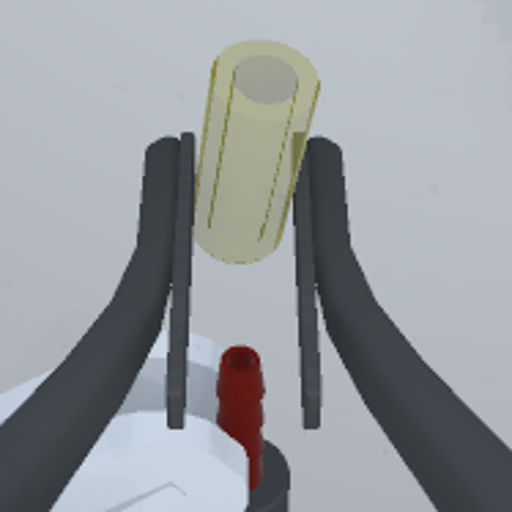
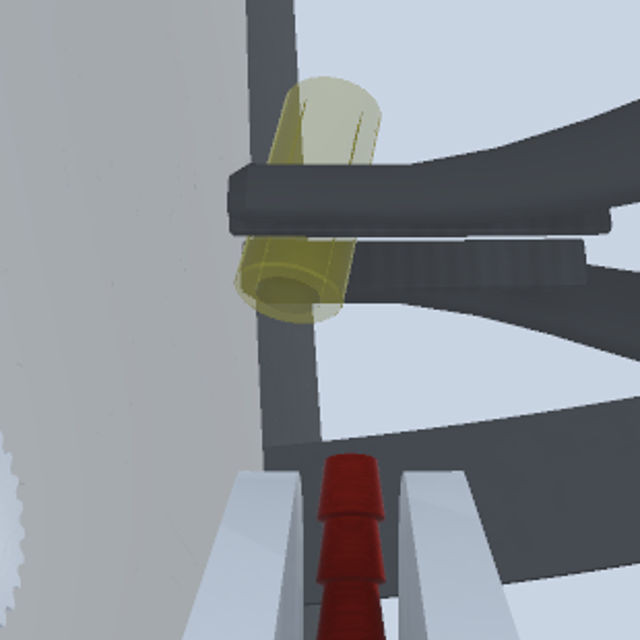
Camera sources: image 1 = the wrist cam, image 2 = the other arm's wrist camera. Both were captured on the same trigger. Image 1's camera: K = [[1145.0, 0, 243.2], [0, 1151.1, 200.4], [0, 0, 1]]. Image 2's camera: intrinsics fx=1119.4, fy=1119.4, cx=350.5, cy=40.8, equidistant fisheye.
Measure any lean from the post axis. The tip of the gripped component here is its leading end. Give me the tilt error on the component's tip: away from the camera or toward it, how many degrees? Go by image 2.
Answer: Toward the camera, 6.8°
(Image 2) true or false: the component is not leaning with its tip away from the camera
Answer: true
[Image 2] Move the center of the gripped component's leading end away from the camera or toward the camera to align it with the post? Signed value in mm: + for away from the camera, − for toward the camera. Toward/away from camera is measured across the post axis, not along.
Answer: 0.3
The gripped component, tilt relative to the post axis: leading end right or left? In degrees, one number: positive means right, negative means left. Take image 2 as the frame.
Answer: -9.9
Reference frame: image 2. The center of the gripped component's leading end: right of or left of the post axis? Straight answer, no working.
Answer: Left
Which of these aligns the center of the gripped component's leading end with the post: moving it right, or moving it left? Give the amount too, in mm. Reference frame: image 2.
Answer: Right, 6.5 mm
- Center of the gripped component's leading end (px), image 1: (236, 226)
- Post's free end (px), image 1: (240, 360)
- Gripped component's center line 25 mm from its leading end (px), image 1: (264, 85)
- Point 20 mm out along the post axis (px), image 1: (239, 250)
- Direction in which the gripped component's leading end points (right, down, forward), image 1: [-0.12, 0.60, 0.79]
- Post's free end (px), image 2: (350, 460)
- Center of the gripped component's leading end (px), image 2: (288, 295)
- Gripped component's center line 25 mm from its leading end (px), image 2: (331, 117)
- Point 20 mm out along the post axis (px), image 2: (350, 278)
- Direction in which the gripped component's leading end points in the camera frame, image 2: [-0.17, 0.70, -0.70]
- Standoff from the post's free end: 17.7 mm
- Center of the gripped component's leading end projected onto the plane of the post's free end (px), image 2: (283, 459)
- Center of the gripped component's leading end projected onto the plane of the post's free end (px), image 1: (236, 322)
